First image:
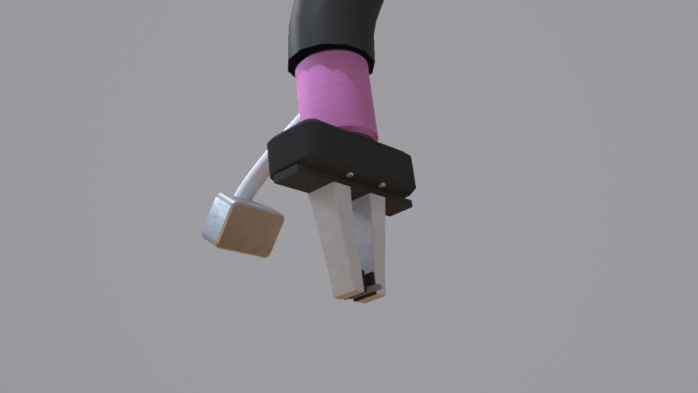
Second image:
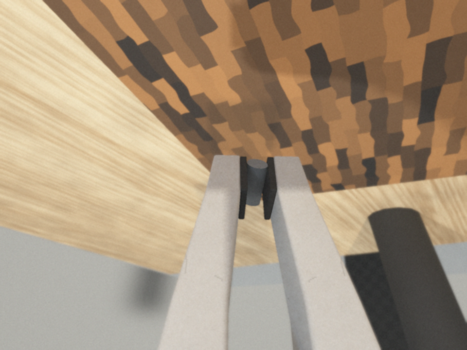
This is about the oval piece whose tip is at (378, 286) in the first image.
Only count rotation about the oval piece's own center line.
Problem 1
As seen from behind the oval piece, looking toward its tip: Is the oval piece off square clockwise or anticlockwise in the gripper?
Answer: Clockwise
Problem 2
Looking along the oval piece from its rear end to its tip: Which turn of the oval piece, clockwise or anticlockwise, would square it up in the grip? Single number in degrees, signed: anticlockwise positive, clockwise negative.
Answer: 12
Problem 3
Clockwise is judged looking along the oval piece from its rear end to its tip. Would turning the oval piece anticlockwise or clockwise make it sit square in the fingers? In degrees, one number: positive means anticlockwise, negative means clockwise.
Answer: 12
